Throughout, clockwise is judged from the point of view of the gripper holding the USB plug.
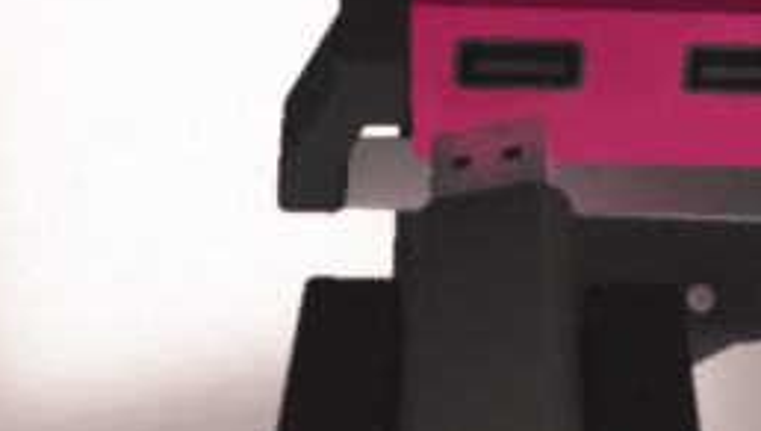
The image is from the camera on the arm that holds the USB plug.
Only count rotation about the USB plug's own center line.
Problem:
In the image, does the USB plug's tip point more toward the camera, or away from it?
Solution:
away

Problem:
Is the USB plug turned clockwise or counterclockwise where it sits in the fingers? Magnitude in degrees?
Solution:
counterclockwise, 15°
